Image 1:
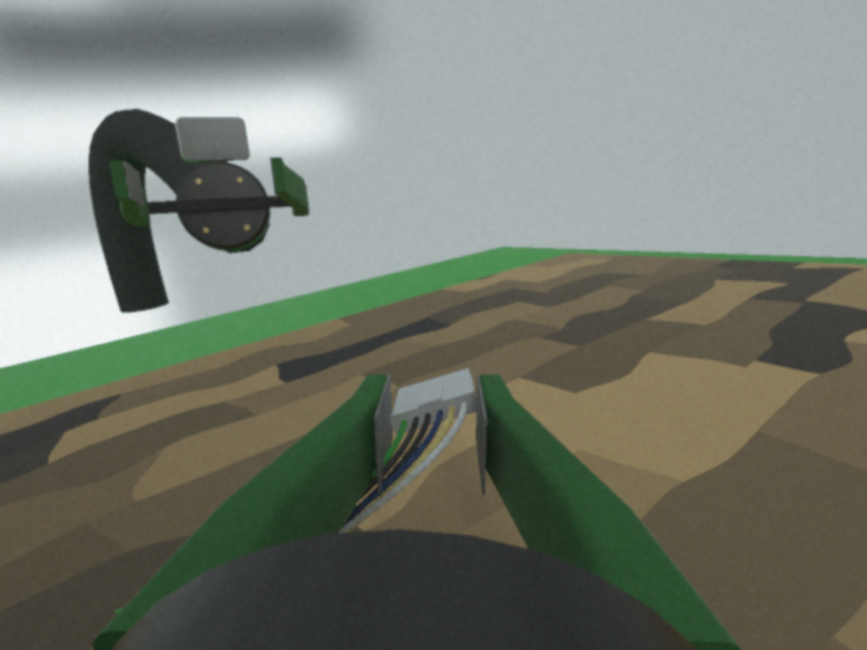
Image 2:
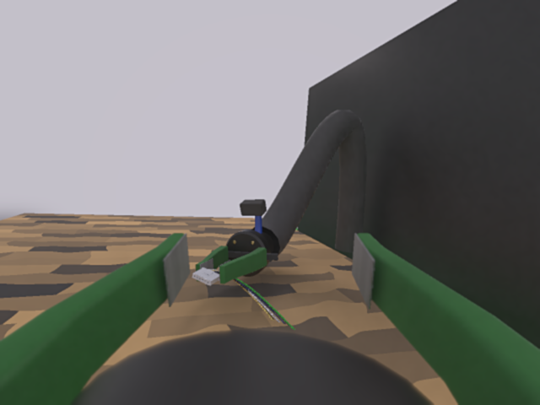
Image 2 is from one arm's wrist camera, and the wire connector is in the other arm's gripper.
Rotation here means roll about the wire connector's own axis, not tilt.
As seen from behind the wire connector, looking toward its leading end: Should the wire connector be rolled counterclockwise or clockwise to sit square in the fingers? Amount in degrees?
18° clockwise
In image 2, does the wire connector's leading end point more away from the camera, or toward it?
toward
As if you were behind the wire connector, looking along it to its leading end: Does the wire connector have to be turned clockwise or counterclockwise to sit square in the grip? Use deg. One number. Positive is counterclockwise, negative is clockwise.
-18
